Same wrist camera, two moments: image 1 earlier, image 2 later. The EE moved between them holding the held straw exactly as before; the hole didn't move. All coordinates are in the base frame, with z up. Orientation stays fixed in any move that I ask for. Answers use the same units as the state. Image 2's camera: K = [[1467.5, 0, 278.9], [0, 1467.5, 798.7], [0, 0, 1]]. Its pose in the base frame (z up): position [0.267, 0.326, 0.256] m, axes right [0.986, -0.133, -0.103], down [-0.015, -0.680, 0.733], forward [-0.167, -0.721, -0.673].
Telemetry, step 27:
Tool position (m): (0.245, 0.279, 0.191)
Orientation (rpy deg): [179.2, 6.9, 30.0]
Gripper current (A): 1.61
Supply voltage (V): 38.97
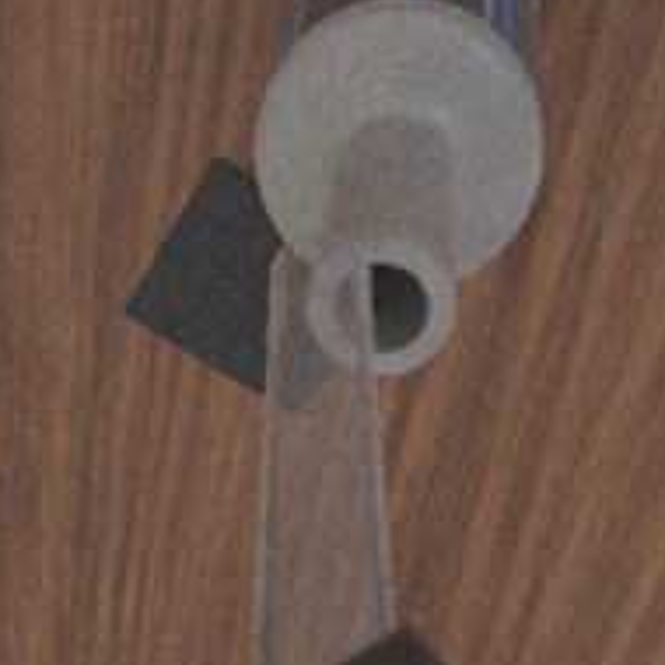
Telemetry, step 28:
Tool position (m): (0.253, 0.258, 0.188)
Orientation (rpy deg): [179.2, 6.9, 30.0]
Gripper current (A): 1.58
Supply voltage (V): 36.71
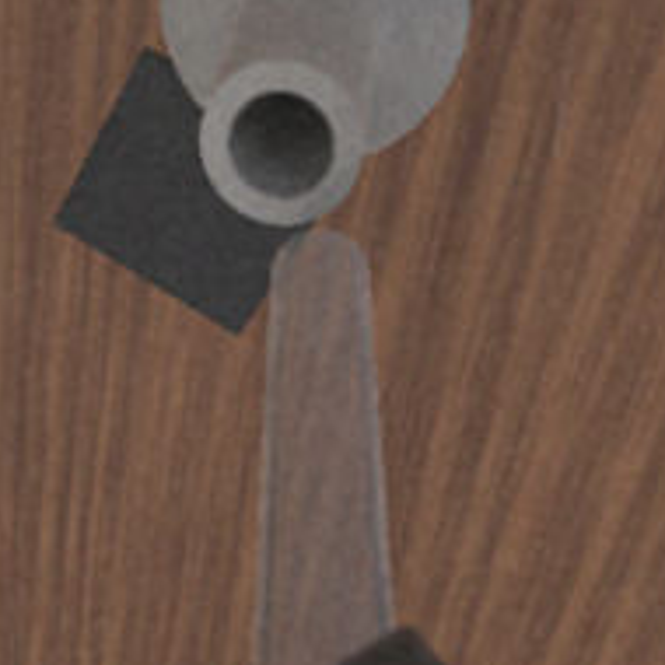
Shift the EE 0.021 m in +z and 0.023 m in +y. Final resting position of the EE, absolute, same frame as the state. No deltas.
(0.253, 0.281, 0.209)
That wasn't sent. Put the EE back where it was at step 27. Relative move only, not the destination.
(-0.008, 0.021, 0.003)
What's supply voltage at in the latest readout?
36.71 V
